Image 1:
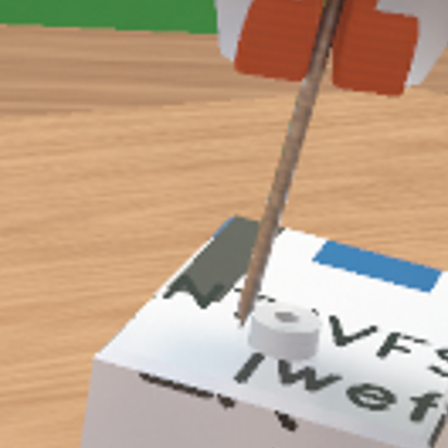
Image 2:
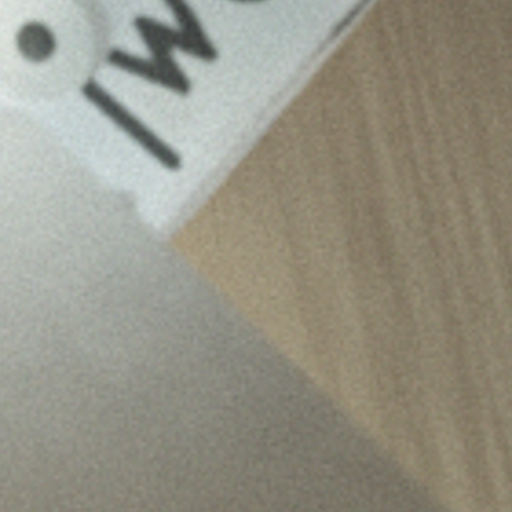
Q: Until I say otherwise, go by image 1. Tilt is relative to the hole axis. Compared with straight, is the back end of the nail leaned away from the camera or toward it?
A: Away from the camera

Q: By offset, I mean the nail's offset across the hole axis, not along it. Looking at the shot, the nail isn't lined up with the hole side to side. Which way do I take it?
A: Right

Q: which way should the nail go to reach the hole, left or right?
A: right

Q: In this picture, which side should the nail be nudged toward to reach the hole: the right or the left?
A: It should be nudged toward the right.

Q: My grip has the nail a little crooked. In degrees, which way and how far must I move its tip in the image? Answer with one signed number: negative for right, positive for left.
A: -6°

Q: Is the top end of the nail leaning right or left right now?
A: Right

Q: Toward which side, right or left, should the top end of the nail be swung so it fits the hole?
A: left

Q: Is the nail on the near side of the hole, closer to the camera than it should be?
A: Yes

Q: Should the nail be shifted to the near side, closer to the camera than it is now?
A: No
